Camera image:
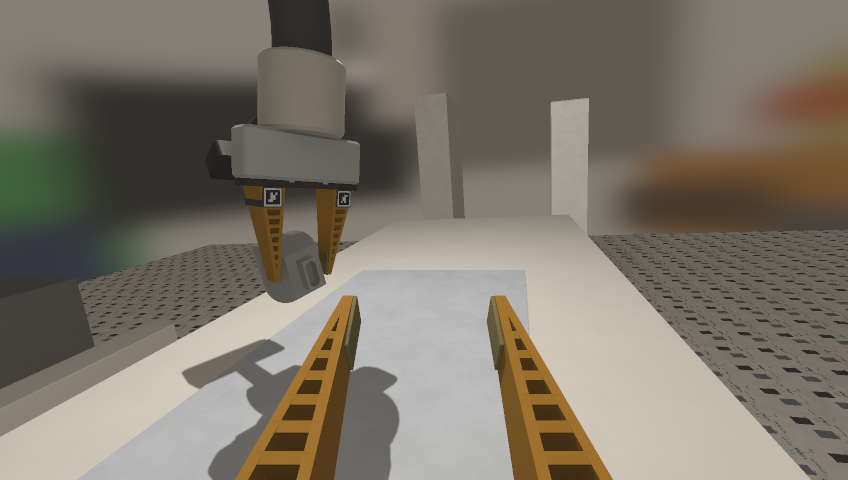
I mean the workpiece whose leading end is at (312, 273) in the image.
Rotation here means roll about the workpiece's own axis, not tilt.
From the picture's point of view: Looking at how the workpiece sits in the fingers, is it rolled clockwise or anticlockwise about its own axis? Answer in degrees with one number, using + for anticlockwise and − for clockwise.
18

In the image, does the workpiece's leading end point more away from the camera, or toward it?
toward
